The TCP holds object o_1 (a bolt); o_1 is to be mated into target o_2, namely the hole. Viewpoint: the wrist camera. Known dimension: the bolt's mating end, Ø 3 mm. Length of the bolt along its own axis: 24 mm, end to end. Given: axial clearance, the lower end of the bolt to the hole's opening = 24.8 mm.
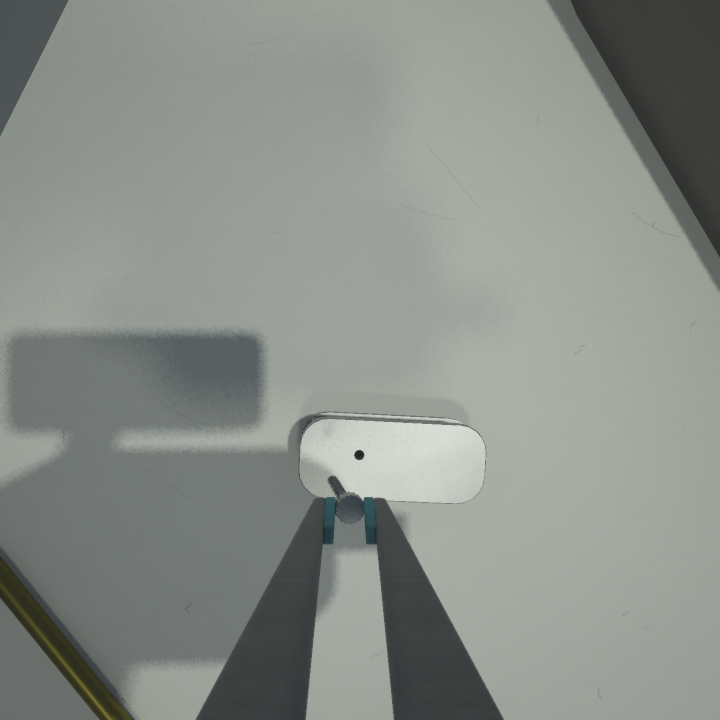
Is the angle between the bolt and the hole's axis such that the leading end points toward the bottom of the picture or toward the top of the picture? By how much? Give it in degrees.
3 deg up
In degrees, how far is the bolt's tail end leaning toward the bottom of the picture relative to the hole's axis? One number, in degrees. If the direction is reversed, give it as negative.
3
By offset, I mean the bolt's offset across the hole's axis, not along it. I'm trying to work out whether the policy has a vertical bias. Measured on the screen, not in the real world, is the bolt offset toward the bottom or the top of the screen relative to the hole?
Bottom
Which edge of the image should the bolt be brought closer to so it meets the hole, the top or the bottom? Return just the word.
top
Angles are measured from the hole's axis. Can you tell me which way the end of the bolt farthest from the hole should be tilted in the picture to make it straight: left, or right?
Left
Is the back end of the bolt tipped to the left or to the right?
right
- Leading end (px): (332, 480)
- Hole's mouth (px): (359, 455)
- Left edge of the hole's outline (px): (354, 455)
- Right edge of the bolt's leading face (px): (337, 480)
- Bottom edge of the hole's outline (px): (359, 460)
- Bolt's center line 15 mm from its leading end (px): (343, 497)
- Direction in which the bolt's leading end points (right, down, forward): [-0.21, -0.08, 0.97]
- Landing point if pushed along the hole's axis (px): (330, 462)
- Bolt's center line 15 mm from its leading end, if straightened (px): (333, 494)
